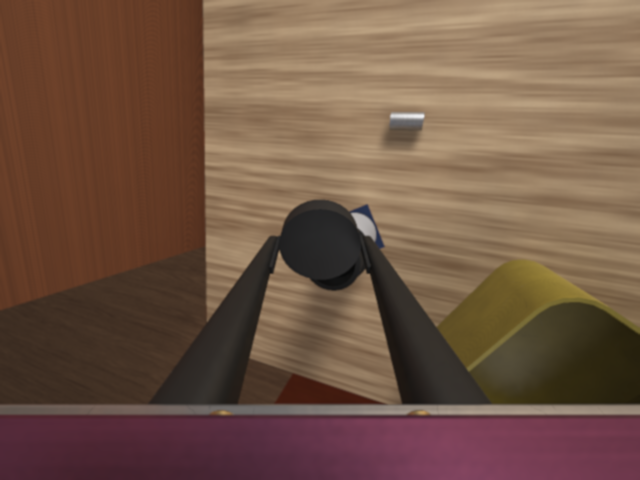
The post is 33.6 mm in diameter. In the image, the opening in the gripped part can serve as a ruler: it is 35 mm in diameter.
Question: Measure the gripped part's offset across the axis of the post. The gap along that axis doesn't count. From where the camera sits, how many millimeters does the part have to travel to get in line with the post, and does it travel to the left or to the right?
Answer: 3 mm, to the right
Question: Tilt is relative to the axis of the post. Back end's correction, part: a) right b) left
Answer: b
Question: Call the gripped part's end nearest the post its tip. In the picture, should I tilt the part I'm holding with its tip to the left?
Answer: No
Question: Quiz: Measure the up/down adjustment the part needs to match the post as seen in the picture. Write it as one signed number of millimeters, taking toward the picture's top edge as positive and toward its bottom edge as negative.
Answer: -18 mm
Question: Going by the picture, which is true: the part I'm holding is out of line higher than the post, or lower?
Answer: higher
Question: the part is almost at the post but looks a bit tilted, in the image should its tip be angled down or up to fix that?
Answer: its tip should be angled down.
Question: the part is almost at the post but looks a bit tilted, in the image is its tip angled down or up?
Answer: its tip is angled up.
